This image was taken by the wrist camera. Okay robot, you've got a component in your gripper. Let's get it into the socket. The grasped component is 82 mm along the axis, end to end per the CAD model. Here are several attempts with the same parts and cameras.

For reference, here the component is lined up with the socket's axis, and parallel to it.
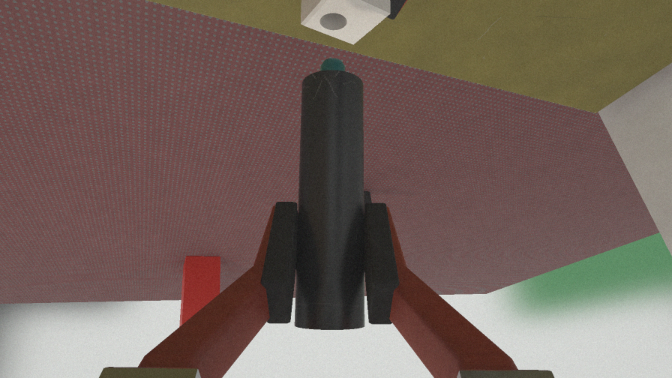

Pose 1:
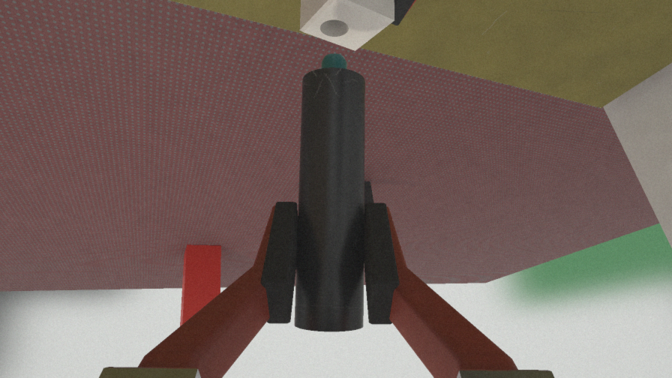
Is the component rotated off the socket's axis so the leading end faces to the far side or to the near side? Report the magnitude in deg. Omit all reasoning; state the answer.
Near side, 2 degrees
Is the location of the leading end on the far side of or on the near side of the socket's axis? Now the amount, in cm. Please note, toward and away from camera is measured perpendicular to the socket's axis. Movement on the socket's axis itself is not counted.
Far side, 0.19 cm
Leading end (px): (334, 58)
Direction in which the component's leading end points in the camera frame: [0.02, -0.99, 0.16]
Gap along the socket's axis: 0.94 cm

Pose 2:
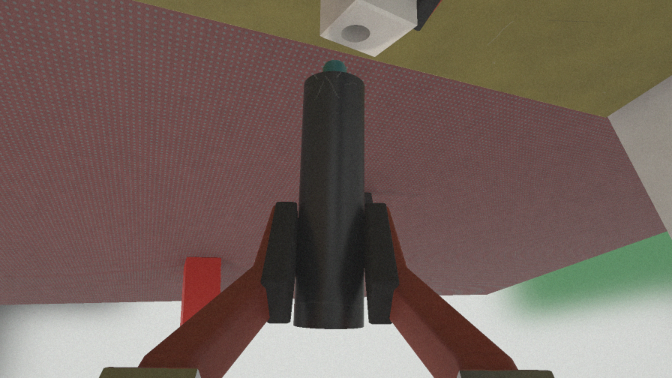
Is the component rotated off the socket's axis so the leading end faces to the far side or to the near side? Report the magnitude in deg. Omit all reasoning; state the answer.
Far side, 1 degree
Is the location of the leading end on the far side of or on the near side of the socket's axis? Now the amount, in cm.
Far side, 0.84 cm
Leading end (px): (334, 65)
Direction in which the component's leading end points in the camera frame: [0.02, -0.97, 0.24]
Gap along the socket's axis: 0.61 cm

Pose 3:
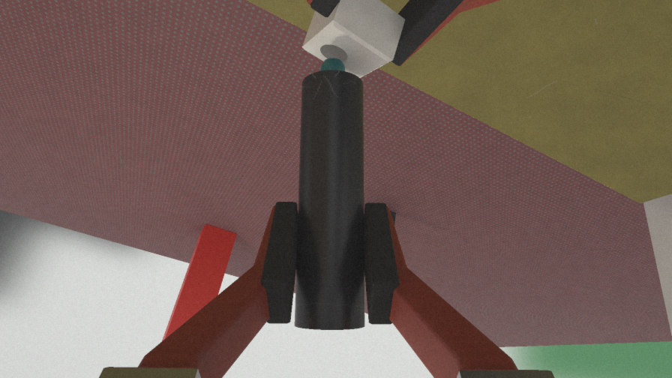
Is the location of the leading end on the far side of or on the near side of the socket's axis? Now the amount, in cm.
Far side, 0.41 cm
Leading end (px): (332, 63)
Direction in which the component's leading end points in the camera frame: [0.01, -0.98, 0.22]
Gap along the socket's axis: 0.11 cm

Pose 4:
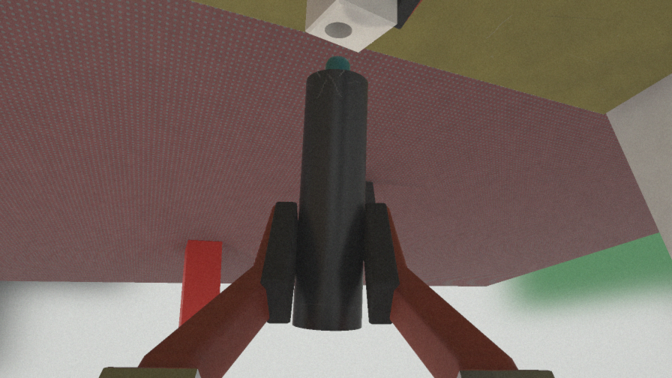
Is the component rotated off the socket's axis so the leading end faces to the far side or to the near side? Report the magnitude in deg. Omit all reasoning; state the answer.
0 degrees
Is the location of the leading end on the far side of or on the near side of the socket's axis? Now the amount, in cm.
Near side, 0.02 cm
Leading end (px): (338, 61)
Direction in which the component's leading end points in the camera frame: [0.04, -0.98, 0.19]
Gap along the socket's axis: 1.12 cm

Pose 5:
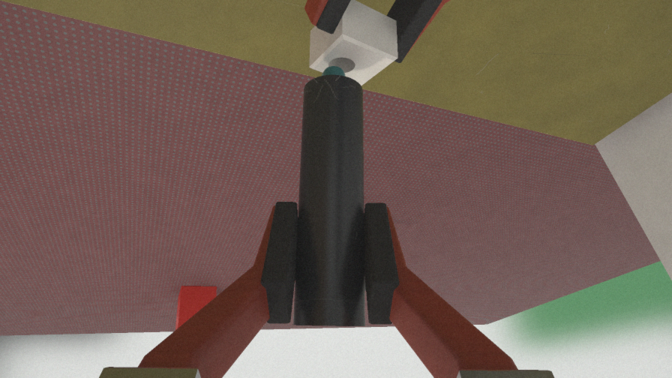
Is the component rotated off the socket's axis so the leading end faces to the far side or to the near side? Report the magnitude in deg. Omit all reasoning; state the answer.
Far side, 2 degrees
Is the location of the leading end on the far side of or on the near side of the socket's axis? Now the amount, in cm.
Far side, 0.01 cm
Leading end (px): (333, 71)
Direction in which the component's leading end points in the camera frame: [0.01, -0.95, 0.32]
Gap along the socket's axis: 0.25 cm

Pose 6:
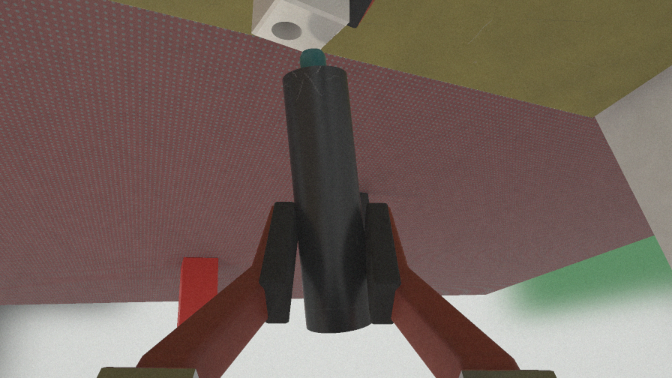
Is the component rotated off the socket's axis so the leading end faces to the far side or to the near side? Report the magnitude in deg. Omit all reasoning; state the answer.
Near side, 8 degrees
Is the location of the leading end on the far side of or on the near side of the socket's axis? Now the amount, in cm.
Far side, 0.27 cm
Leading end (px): (312, 52)
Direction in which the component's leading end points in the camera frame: [-0.10, -0.99, 0.06]
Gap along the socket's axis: 0.50 cm

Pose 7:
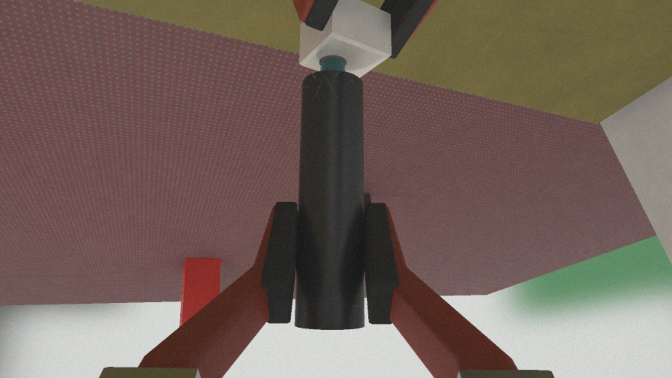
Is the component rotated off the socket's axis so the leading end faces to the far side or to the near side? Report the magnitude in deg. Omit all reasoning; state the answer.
0 degrees
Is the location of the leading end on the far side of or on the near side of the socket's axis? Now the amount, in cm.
Far side, 0.02 cm
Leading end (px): (332, 63)
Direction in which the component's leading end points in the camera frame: [0.01, -0.98, 0.22]
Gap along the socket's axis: 0.02 cm
